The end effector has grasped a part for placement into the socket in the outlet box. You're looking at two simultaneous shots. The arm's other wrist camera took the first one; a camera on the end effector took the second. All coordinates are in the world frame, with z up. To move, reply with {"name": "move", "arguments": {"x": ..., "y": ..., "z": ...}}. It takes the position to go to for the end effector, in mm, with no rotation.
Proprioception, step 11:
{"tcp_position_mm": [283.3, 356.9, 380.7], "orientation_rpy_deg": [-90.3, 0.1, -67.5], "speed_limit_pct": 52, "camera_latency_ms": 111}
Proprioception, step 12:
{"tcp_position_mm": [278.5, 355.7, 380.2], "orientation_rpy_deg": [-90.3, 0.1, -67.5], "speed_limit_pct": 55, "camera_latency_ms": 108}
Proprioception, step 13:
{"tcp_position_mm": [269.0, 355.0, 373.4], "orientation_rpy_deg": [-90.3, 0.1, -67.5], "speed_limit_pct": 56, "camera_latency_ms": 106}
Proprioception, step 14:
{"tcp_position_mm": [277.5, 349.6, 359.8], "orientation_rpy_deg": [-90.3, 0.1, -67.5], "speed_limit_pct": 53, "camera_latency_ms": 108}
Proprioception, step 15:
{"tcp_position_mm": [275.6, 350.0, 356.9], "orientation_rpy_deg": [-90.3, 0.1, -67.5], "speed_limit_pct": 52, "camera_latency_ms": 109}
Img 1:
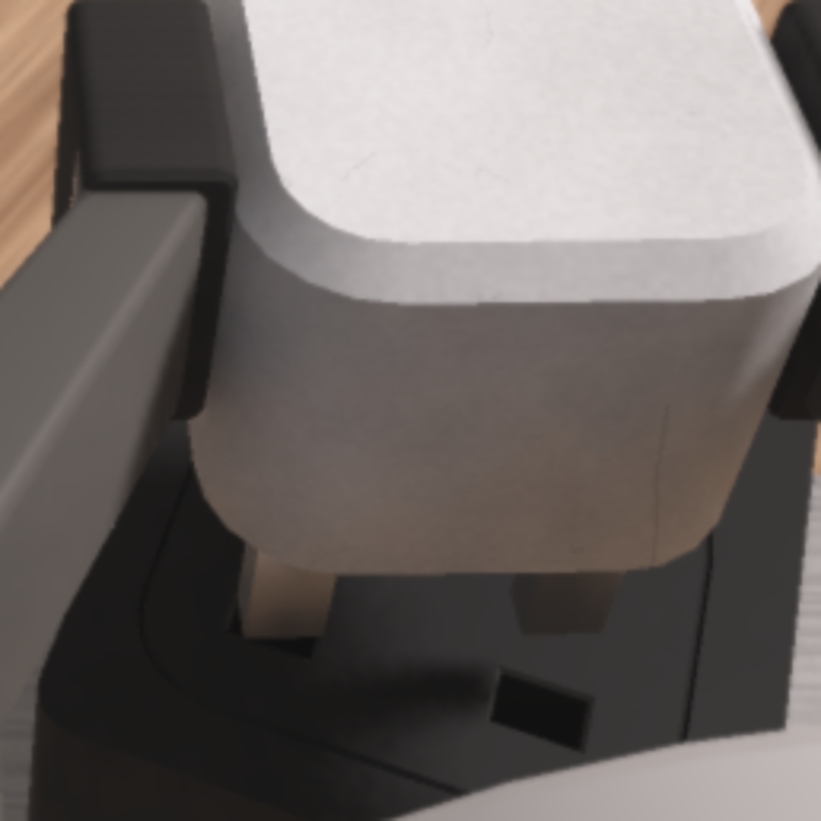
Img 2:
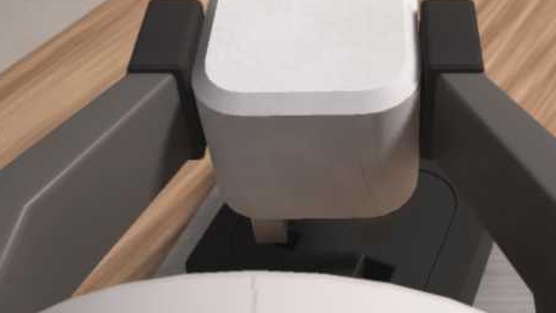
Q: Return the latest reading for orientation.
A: [-90.3, 0.1, -67.5]
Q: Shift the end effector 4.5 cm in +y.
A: {"name": "move", "arguments": {"x": 275.6, "y": 395.0, "z": 356.9}}
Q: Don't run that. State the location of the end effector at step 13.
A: [269.0, 355.0, 373.4]
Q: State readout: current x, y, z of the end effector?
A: [275.6, 350.0, 356.9]
